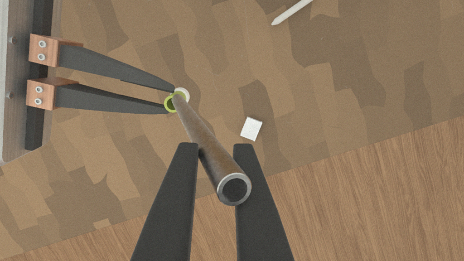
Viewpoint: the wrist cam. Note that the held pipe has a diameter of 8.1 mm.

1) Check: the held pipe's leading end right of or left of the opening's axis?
Right
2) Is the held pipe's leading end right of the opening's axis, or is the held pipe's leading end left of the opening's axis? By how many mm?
Right, 3.6 mm
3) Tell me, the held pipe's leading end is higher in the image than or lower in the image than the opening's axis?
Higher
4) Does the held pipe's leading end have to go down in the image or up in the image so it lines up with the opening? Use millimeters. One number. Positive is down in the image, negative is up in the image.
2.9
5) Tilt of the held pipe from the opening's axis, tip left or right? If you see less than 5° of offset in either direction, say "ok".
Left
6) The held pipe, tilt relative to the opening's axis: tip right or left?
Left
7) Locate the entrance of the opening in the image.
(172, 104)
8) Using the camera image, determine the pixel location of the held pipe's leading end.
(177, 100)
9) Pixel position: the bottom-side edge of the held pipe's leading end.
(177, 106)
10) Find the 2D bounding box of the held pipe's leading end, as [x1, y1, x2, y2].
[171, 94, 183, 105]
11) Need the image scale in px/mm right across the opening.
1.5
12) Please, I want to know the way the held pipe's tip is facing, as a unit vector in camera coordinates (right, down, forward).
[-0.29, -0.26, 0.92]
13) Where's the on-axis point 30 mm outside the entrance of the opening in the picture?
(164, 112)
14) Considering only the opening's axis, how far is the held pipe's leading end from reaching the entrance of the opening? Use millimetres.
Can't tell exactly from nearly end-on: probably 0 to 6 mm. A side view would settle it.
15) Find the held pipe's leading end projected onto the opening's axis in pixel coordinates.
(172, 104)
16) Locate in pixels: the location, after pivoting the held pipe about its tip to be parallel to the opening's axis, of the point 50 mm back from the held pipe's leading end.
(162, 114)
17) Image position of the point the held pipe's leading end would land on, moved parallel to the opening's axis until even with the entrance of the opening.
(177, 99)
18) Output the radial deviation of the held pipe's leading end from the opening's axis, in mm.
4.7 mm
